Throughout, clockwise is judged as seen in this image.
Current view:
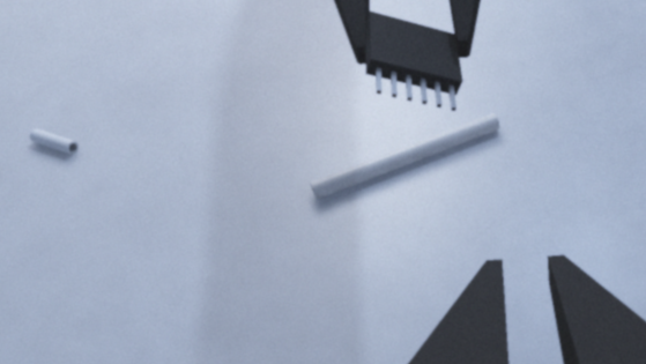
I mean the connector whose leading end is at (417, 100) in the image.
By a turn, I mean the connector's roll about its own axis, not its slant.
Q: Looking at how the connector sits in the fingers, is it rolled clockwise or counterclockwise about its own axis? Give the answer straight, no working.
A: Clockwise
